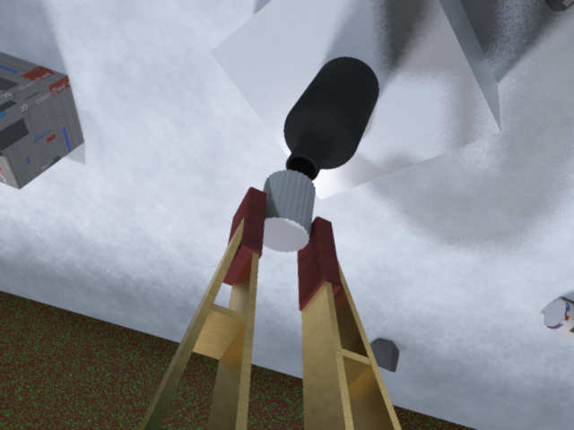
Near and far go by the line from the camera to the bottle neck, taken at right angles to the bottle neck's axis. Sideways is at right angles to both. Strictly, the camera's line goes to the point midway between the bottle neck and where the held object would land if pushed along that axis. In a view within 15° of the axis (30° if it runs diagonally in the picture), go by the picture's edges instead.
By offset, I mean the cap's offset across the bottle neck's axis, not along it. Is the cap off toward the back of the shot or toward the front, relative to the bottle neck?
Toward the back
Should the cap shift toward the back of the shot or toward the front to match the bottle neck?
Toward the front
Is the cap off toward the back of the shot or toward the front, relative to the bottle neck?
Toward the back
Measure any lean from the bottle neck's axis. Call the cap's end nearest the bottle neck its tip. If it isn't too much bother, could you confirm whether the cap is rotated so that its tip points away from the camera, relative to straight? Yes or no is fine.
No
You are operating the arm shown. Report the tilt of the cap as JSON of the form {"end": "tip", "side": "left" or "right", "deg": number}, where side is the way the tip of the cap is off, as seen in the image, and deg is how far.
{"end": "tip", "side": "left", "deg": 13}
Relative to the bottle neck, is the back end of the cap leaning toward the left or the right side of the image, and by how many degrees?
Toward the right side, 13 degrees
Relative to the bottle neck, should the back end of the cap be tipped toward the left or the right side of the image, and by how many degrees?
Toward the left side, 13 degrees
